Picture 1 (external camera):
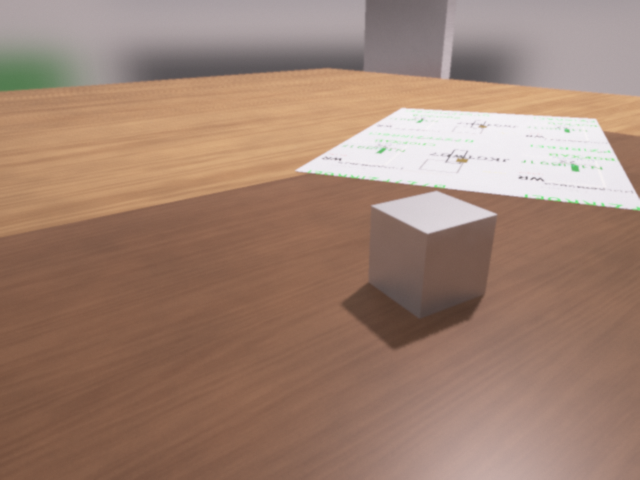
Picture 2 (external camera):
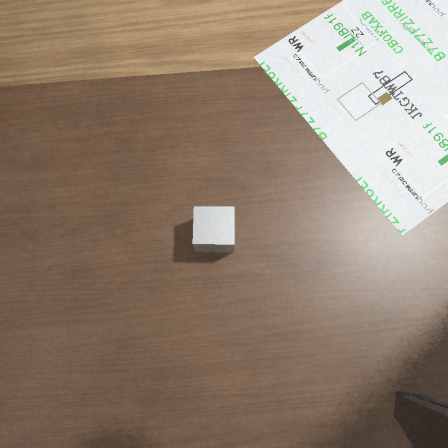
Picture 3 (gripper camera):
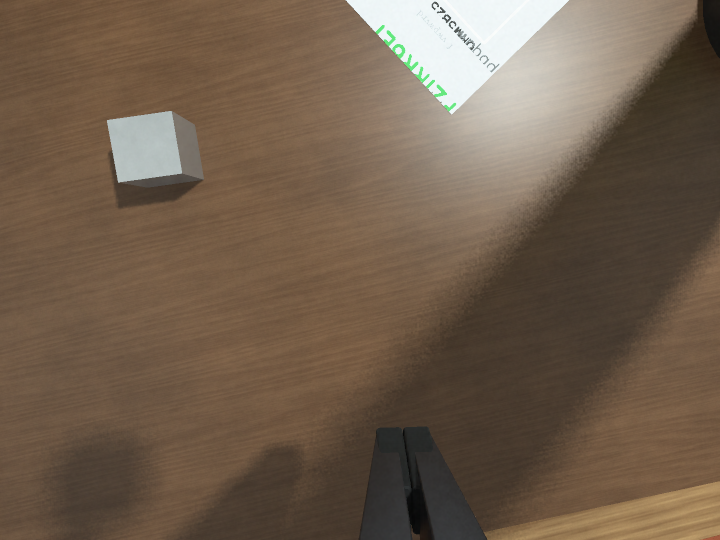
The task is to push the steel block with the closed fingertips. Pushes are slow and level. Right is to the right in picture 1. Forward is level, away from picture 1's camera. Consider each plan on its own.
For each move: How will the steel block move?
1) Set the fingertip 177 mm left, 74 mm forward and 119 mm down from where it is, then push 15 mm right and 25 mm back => It slides, and turns counterclockwise by about 20° (seen from above).
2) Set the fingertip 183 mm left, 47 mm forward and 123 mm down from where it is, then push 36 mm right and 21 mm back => It slides, and turns counterclockwise by about 25° (seen from above).
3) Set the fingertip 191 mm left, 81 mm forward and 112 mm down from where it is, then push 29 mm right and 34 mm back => It slides, and turns counterclockwise by about 30° (seen from above).
